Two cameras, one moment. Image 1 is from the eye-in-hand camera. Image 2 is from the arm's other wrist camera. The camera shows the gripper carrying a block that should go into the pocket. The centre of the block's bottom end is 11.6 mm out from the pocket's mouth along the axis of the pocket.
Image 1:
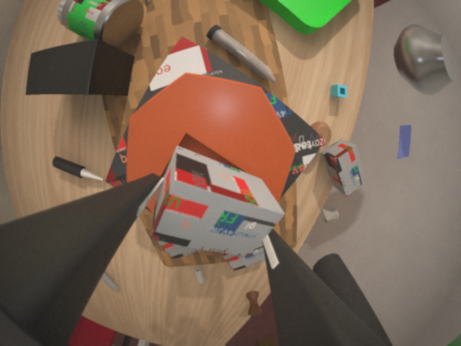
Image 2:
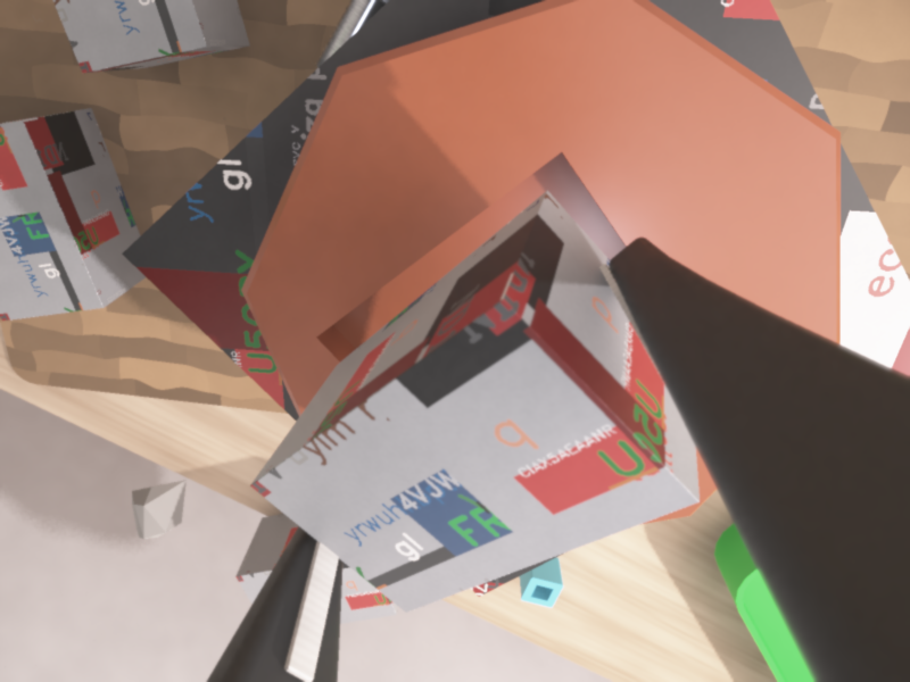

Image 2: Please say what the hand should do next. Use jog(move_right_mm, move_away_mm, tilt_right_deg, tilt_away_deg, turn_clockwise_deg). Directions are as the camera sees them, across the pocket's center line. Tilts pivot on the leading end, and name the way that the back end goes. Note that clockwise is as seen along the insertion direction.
jog(-0.5, -1.3, 14, -7, 7)
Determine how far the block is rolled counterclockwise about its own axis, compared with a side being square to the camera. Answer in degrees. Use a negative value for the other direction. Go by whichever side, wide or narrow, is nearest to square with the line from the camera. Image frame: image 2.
-30
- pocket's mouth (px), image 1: [209, 181]
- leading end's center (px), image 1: [209, 187]
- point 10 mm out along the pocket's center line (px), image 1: [208, 187]
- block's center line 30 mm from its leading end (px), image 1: [218, 222]
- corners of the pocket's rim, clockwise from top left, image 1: [186, 132], [262, 182], [229, 222], [158, 180]
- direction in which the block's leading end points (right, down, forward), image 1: [-0.21, -0.48, 0.85]
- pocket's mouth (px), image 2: [489, 325]
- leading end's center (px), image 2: [493, 357]
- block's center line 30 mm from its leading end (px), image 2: [450, 472]
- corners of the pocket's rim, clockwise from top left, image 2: [316, 337], [561, 151], [671, 312], [433, 459]
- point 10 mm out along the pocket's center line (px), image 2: [490, 347]
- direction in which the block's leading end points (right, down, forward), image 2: [0.27, -0.55, 0.79]
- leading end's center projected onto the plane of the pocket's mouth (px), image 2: [492, 330]
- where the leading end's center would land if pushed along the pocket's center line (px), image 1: [210, 180]
